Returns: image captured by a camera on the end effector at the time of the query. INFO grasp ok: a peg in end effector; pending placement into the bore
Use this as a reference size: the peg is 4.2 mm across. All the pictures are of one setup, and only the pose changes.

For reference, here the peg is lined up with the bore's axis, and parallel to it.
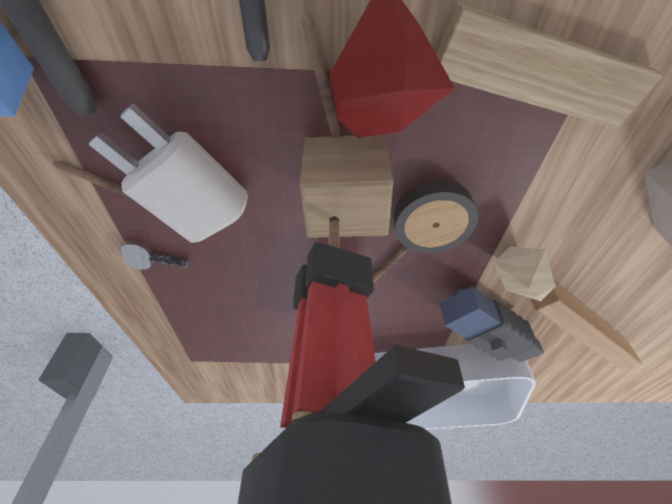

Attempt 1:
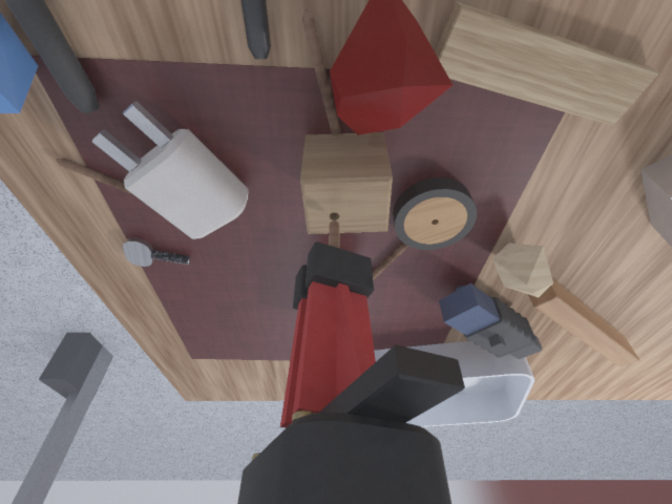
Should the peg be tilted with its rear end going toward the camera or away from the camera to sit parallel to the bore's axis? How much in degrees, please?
0 degrees

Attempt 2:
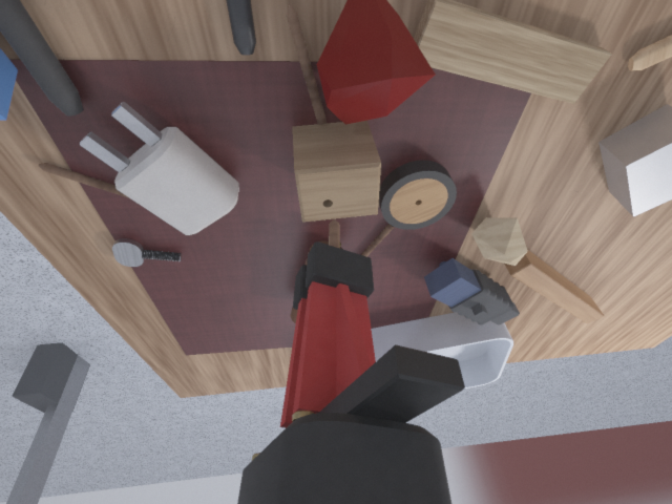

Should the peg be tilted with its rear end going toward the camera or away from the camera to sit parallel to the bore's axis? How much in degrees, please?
Away, 3 degrees

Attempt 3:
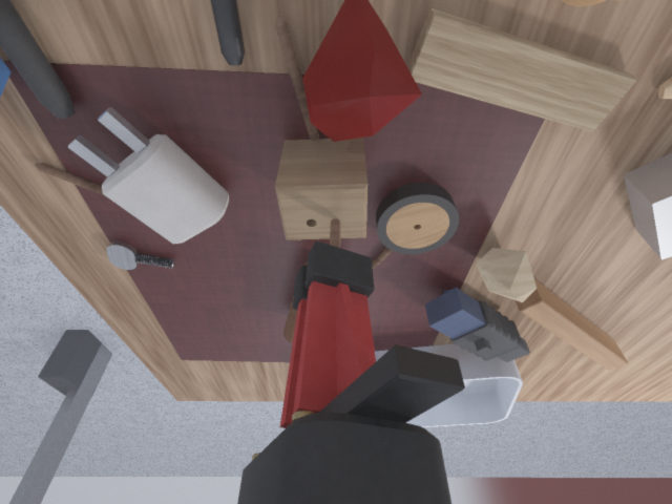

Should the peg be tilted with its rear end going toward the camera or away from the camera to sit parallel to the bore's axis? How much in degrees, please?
Toward, 2 degrees

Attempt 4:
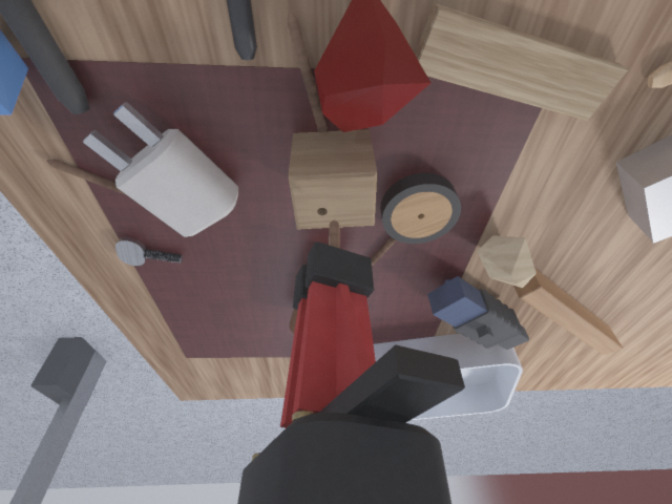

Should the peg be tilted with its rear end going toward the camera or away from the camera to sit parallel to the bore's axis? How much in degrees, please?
0 degrees

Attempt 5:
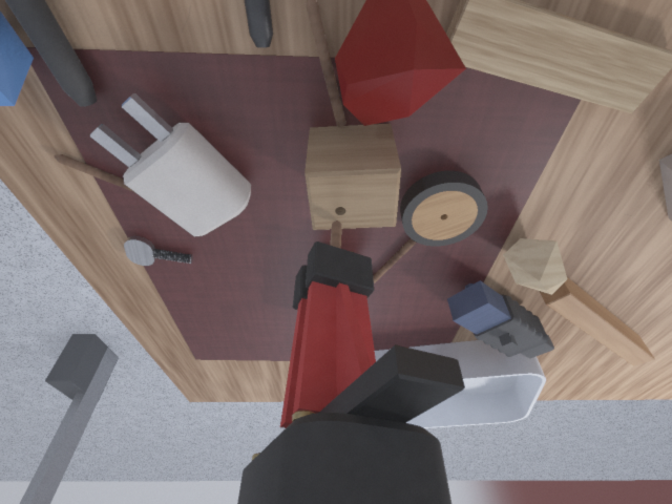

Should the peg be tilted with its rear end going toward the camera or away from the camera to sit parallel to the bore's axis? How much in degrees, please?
Away, 1 degree

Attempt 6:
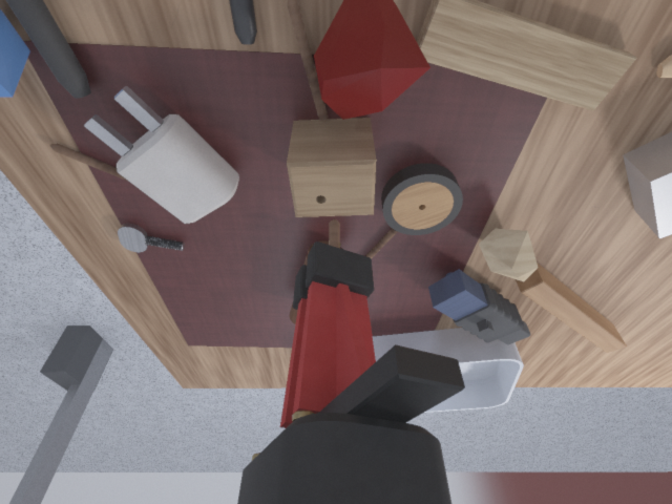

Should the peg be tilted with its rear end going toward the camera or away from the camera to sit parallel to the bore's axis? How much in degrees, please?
0 degrees

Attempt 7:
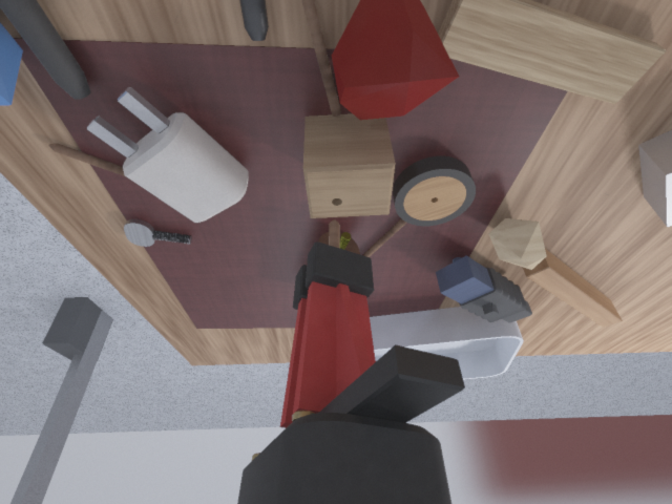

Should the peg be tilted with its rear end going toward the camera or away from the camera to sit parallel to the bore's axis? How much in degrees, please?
Away, 7 degrees
